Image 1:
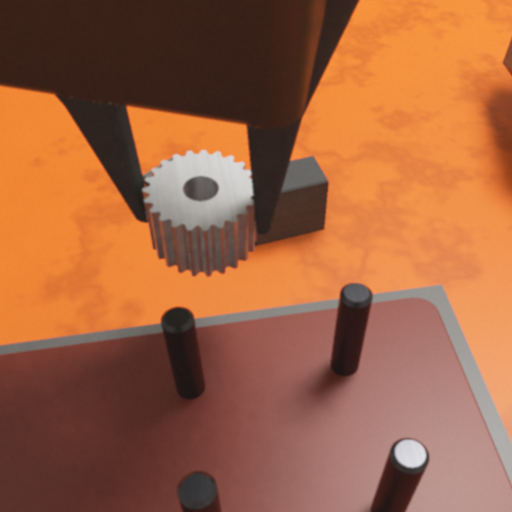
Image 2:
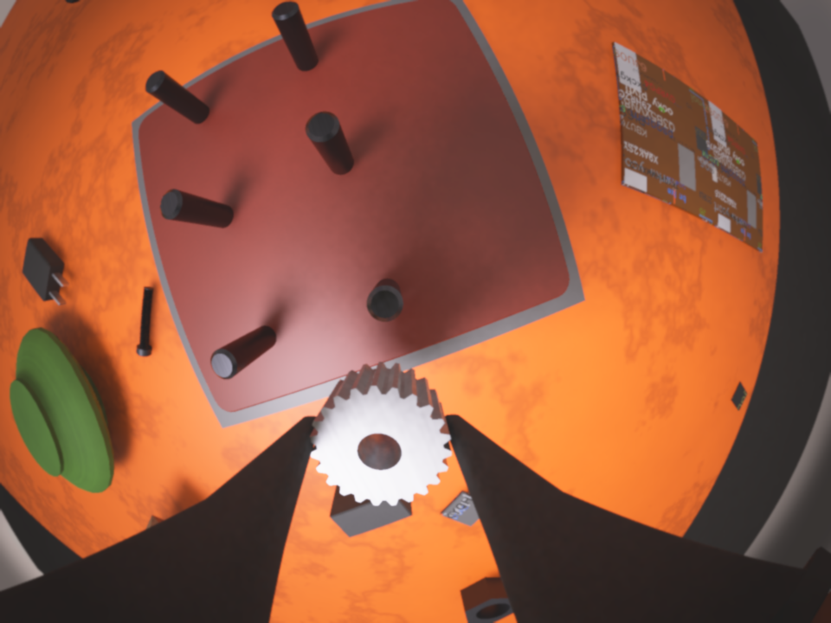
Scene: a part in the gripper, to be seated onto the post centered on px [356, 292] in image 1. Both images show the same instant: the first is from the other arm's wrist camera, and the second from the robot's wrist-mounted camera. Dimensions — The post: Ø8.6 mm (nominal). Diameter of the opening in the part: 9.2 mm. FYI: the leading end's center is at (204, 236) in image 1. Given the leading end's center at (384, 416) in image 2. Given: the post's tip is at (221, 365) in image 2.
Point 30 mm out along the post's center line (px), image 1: (372, 201)
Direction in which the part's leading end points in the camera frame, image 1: [-0.03, 0.53, 0.85]
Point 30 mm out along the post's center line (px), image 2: (152, 412)
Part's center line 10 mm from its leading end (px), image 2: (381, 435)
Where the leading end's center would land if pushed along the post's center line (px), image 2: (384, 415)
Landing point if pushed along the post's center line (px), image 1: (204, 238)

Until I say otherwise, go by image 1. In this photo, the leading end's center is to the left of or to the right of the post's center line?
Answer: Left

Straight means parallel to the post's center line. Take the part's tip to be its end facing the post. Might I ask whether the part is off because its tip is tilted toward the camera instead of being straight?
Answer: No

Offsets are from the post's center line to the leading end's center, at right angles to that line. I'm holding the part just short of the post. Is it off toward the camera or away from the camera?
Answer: It's off away from the camera.

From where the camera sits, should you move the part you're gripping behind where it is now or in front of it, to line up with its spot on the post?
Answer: In front

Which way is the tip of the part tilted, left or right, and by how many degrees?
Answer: Left, 2 degrees
